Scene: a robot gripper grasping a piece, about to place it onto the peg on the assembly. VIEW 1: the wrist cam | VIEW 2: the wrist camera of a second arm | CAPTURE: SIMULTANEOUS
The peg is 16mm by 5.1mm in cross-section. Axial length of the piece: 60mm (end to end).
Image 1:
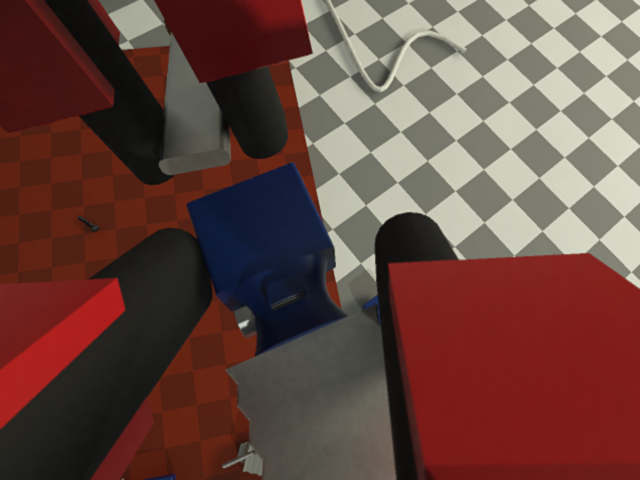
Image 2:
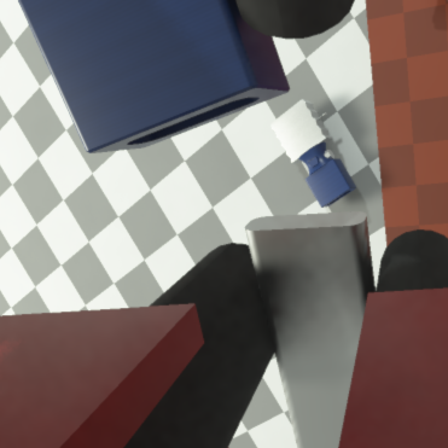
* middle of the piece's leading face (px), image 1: (246, 196)
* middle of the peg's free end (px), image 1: (195, 162)
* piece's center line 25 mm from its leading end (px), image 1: (289, 303)
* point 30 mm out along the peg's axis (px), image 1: (191, 275)
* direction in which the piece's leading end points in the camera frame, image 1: [-0.39, -0.83, 0.39]
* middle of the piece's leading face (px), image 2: (192, 121)
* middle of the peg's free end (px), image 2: (305, 220)
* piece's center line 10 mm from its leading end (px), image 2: (158, 35)
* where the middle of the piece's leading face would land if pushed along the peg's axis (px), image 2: (220, 227)
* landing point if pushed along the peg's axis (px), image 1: (243, 150)
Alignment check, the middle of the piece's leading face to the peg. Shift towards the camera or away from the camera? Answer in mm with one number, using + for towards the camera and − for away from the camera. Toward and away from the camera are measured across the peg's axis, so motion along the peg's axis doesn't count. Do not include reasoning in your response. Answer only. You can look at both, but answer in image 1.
-4.1
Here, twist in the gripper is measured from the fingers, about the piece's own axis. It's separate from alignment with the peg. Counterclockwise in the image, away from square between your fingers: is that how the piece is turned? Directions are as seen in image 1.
No
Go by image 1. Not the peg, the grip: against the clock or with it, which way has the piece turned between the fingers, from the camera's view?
with
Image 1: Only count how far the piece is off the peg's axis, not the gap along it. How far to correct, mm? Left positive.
10.7 mm
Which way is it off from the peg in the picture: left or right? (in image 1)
Right
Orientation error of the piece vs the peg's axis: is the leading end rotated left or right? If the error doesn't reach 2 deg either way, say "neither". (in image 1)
left
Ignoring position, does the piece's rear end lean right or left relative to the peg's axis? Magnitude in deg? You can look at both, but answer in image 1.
16 deg right
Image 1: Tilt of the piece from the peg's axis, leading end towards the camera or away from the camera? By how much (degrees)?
7 deg towards
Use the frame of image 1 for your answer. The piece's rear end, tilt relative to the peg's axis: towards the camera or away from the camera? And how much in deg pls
7 deg away
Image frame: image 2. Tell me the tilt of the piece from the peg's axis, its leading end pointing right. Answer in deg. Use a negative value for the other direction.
8
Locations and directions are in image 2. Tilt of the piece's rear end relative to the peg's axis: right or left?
left
